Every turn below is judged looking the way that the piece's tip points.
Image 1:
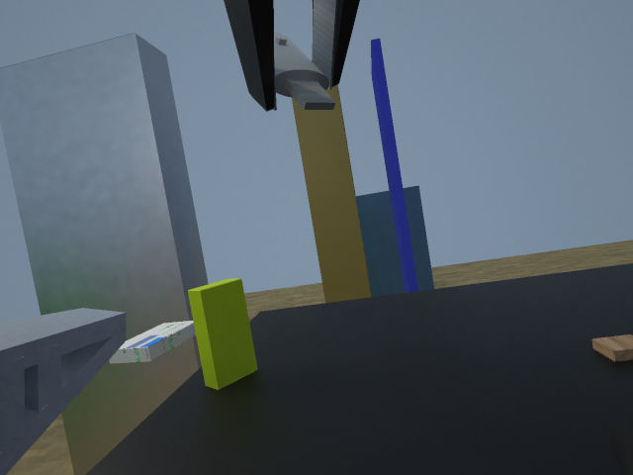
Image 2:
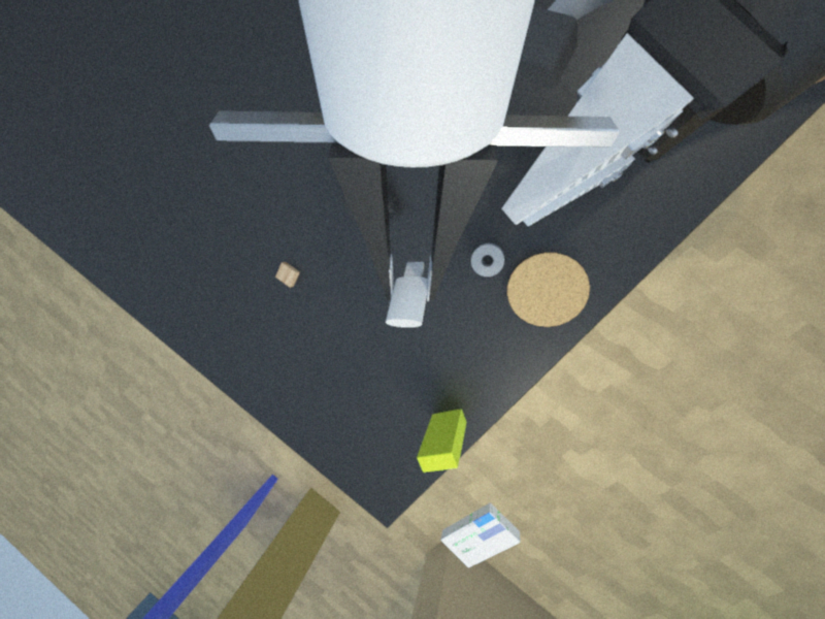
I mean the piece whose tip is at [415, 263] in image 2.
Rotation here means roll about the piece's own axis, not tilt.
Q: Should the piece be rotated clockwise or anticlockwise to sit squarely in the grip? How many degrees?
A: 15.8 deg clockwise
